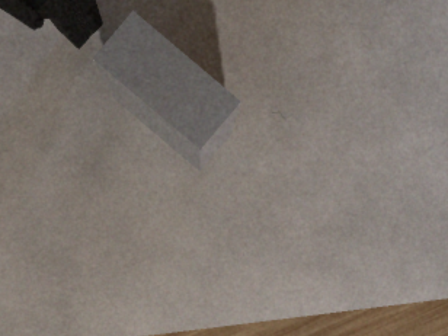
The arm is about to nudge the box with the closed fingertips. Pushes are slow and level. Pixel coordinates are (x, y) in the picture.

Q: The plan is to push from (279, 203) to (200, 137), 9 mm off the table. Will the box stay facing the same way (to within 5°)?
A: Yes
